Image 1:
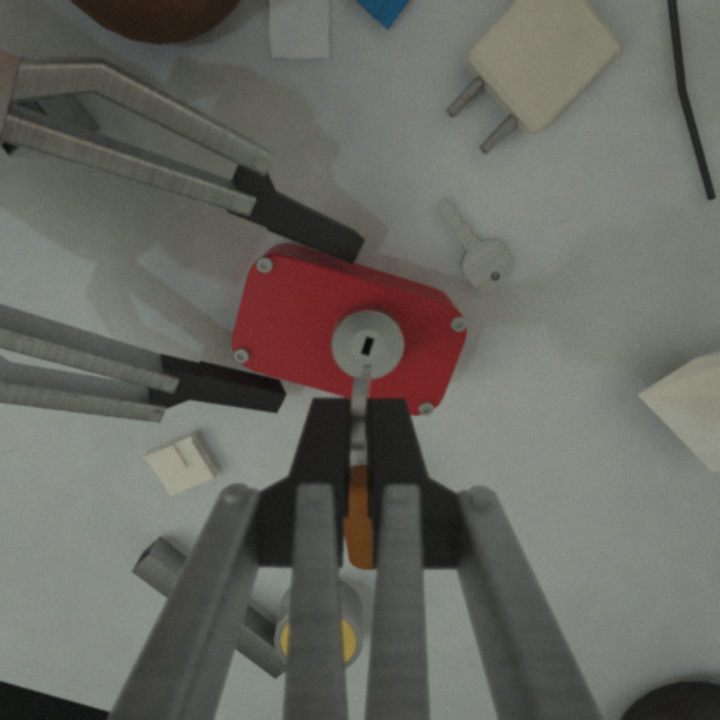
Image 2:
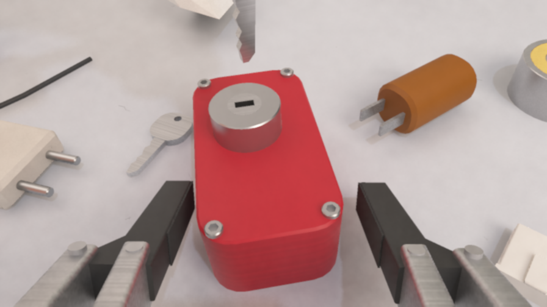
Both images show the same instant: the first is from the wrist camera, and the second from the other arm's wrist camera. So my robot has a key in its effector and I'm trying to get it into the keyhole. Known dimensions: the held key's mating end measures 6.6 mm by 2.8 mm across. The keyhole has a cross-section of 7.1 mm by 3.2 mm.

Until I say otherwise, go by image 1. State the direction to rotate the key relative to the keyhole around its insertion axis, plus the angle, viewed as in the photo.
clockwise, 16.9°

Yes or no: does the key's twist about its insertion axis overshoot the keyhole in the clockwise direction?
No

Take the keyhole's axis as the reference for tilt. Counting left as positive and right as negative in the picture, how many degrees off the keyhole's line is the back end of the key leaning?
4.9°

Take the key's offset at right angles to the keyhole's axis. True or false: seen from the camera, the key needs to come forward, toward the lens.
True

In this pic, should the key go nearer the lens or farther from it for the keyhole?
Nearer

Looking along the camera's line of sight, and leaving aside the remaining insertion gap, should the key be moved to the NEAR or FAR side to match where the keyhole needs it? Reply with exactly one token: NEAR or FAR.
NEAR

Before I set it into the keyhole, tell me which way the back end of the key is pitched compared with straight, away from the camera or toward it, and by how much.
Away from the camera by 2.9°

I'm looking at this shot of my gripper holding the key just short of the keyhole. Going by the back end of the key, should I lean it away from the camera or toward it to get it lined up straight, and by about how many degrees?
Toward the camera, 2.9°

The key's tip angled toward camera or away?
toward
